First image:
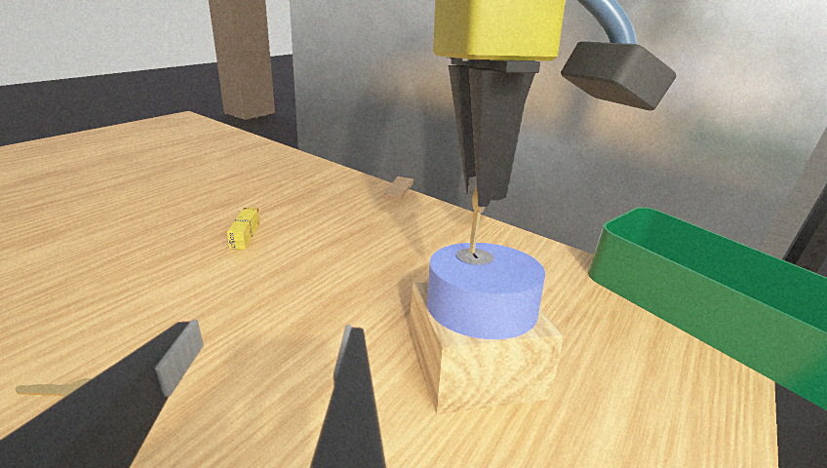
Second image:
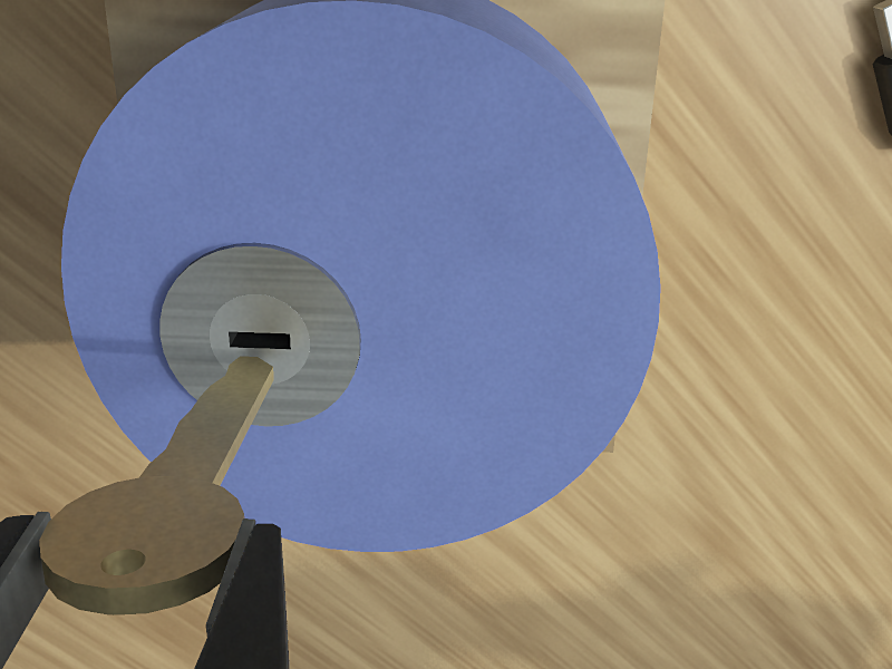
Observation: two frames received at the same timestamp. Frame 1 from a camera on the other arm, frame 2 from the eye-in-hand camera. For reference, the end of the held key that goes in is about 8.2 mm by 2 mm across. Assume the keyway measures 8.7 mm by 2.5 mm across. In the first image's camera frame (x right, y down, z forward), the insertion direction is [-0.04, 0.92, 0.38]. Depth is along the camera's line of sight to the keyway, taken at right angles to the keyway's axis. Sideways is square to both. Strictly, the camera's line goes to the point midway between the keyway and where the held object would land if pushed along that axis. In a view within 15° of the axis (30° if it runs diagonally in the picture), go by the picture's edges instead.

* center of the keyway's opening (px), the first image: x=474, y=255
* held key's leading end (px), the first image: x=471, y=253
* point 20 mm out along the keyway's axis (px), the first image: x=477, y=231
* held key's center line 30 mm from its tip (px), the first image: x=476, y=215
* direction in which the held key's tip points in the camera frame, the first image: [-0.09, 0.93, 0.36]
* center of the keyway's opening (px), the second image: x=259, y=340
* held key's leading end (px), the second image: x=249, y=362
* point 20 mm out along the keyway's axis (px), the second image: x=224, y=412
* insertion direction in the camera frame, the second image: [0.03, -0.43, 0.90]
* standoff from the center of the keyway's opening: 0.2 cm
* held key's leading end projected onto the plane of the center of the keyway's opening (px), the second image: x=251, y=357
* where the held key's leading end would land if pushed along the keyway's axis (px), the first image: x=470, y=255
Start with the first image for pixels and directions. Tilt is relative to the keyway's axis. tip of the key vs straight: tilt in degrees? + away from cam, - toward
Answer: -2°
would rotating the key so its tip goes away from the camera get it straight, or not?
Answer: yes
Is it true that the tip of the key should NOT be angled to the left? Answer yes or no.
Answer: yes
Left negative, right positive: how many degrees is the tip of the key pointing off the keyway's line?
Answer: -3°
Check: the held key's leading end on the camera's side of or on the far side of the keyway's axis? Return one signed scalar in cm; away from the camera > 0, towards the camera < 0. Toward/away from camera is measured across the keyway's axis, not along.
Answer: 0.0
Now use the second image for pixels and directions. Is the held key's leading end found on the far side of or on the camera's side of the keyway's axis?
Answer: far side
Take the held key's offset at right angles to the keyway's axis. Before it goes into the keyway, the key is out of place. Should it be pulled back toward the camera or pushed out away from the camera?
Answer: Pulled back
